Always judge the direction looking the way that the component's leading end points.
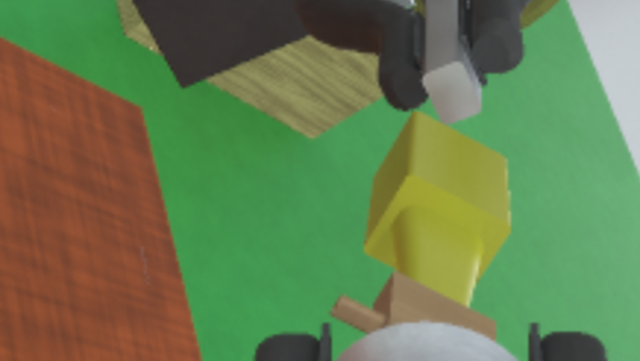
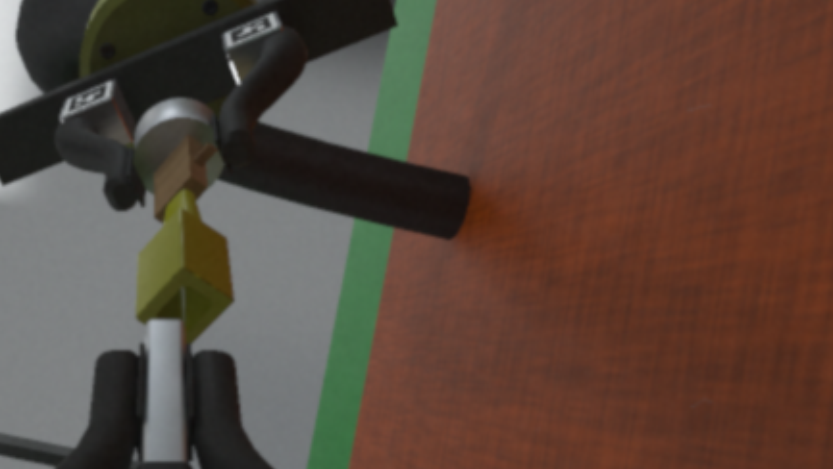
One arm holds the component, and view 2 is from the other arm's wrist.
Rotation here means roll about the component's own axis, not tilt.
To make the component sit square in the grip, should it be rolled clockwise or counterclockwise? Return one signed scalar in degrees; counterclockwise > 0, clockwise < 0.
30
